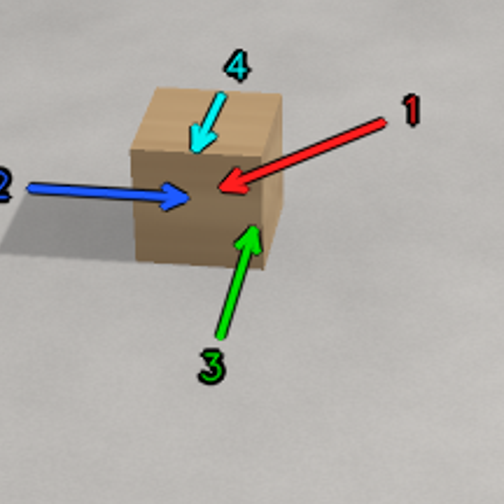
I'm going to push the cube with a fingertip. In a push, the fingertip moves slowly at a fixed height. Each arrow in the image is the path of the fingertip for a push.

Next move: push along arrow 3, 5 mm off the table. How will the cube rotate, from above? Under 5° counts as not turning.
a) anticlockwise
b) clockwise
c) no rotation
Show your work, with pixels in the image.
The push goes from (220, 335) to (253, 230).
In the image, it goes mostly up.
The center of mass is at (209, 177). Projected to the push's height, it's at (210, 210).
The push's line passes right of the center of mass.
Pushing up, right of the center of mass, turns it counterclockwise.
Answer: a
